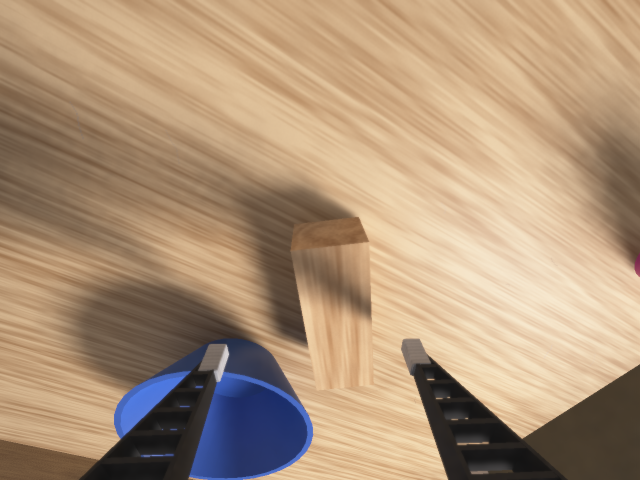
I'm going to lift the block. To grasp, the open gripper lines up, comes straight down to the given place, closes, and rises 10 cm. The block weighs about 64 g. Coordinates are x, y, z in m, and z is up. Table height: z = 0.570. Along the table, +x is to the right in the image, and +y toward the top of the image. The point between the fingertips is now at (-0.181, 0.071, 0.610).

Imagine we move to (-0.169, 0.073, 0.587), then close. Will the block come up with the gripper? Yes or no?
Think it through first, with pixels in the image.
Open fingertips: (260, 312) and (410, 308)
Their height above the table: 0.017 m
Way in: clear.
The fingers overlap it by 0.013 m from their tips.
Width at the pads: 0.035 m
Once gripped, the pads press on it about 5° from head-on.
Weight: about 64 g
Center of mass: (336, 309), 0.001 m horizontally from the middle of where it's gripped
The pads can hold that.
Answer: Yes
